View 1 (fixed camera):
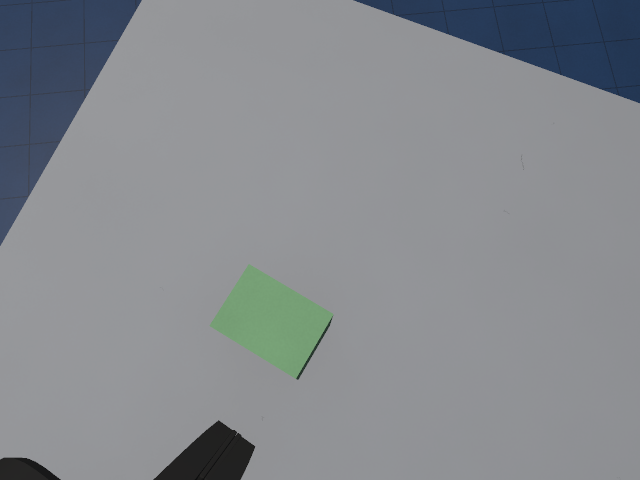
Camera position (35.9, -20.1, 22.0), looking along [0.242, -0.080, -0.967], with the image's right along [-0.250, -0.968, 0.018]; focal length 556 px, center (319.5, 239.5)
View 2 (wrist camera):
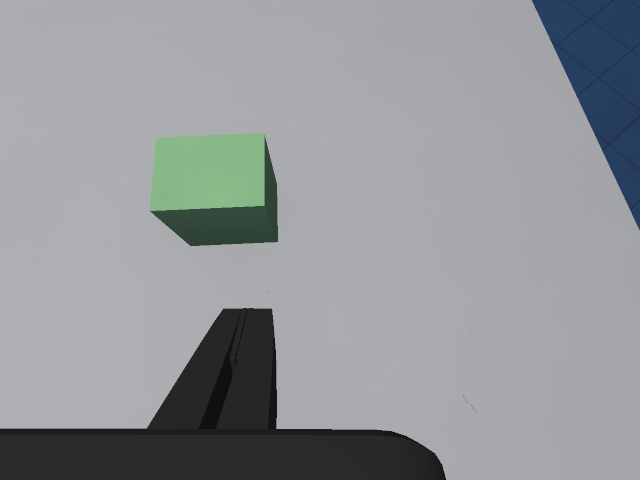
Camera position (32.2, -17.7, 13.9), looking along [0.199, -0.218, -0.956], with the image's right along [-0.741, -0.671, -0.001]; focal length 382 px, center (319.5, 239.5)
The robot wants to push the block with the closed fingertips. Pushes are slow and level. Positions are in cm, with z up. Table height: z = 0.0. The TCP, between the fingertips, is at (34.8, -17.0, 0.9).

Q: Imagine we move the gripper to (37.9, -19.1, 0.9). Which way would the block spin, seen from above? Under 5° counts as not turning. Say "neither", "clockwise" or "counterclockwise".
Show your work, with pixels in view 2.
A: The push goes from (249, 320) to (230, 217).
In view 2, it goes mostly up.
The center of mass is at (223, 195). Projected to the push's height, it's at (229, 205).
The push's line passes through the center of mass.
Pushing up, through the center of mass, slides it with almost no turn.
Answer: neither
